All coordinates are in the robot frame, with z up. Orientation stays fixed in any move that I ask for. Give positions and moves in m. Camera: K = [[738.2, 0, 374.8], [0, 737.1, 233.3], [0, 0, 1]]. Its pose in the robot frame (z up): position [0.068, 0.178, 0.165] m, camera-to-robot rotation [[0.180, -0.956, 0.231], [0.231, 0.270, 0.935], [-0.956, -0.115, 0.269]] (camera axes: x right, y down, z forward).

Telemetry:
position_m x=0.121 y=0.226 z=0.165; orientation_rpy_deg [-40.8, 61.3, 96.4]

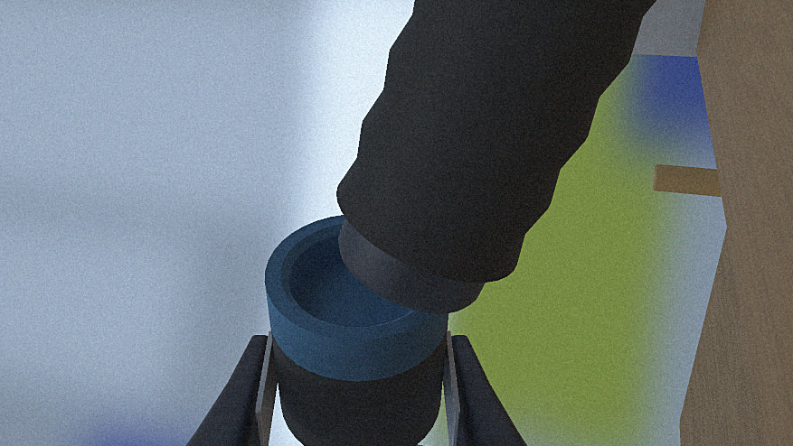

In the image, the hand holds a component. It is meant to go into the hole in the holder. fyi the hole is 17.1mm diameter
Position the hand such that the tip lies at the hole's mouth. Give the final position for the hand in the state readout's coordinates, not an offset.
x=0.121 y=0.234 z=0.173
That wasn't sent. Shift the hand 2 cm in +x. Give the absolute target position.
x=0.141 y=0.226 z=0.165
